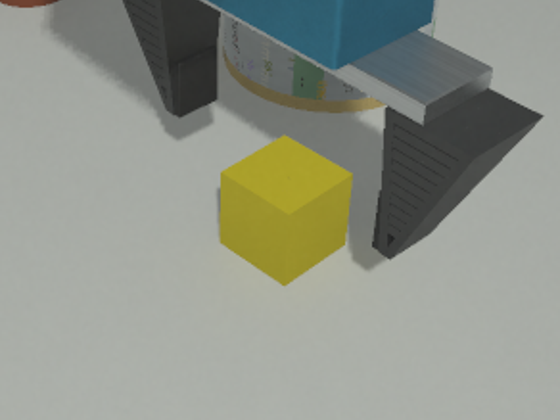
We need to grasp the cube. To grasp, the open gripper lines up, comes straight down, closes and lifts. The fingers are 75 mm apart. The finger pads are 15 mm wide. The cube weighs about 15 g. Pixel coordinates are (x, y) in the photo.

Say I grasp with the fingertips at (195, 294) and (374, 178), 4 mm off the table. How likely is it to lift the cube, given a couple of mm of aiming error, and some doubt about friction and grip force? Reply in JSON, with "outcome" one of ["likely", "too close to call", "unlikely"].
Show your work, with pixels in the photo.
Way in: clear.
The fingers overlap it by 21 mm from their tips.
Width at the pads: 25 mm
Once gripped, the pads press on it head-on.
Weight: about 15 g
Center of mass: (284, 209), 2 mm horizontally from the middle of where it's gripped
The pads can hold that.
Answer: {"outcome": "likely"}
